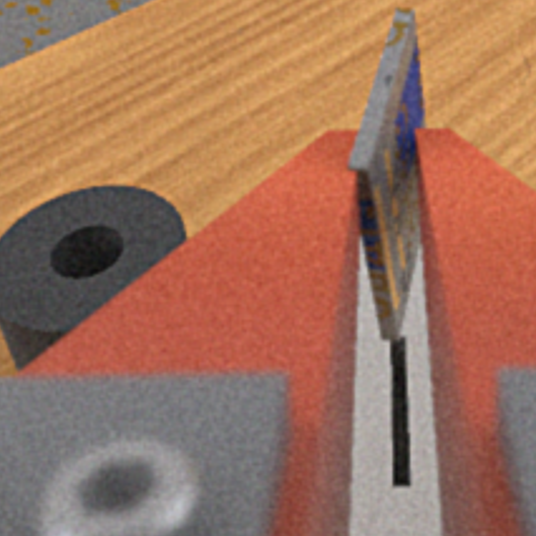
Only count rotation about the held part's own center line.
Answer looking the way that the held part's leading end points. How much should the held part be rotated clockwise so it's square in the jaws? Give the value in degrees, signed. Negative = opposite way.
-13
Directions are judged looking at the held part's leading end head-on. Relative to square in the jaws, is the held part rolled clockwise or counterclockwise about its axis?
Counterclockwise
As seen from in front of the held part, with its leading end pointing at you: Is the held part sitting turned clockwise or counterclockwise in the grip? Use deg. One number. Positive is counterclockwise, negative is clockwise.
+13
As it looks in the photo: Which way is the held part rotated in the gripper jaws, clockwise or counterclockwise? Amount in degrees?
Clockwise, 13°
